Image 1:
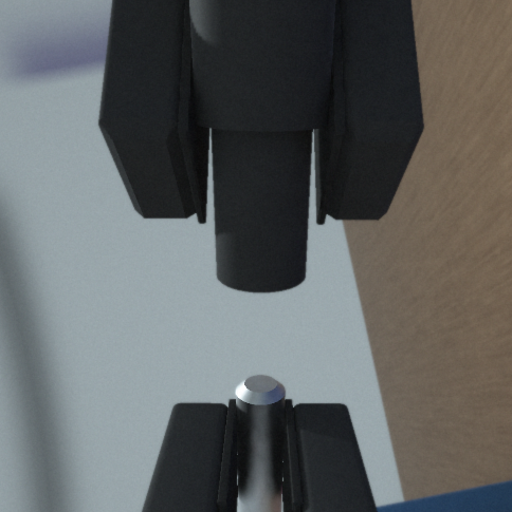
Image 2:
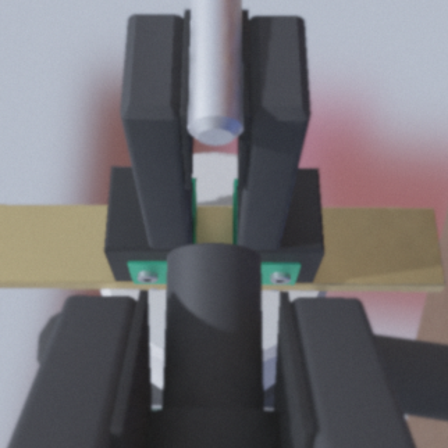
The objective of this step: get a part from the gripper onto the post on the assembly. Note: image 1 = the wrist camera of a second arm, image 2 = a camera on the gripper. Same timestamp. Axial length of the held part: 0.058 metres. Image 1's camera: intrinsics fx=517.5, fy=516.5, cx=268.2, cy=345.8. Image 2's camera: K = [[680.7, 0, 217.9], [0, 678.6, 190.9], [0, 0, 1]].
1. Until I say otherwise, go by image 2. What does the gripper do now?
It's lined up and straight, so push it straight on.
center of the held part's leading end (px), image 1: [261, 276]
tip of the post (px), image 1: [260, 383]
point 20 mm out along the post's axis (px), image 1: [261, 278]
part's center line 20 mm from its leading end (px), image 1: [261, 144]
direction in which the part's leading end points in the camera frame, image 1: [-0.01, 0.88, 0.48]
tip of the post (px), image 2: [215, 137]
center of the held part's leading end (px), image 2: [214, 256]
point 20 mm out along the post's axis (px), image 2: [214, 254]
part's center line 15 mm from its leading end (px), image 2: [213, 357]
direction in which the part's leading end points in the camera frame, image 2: [0.01, -0.92, 0.38]
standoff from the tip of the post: 0.0204 m
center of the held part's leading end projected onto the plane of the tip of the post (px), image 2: [215, 137]
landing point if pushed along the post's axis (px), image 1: [260, 383]
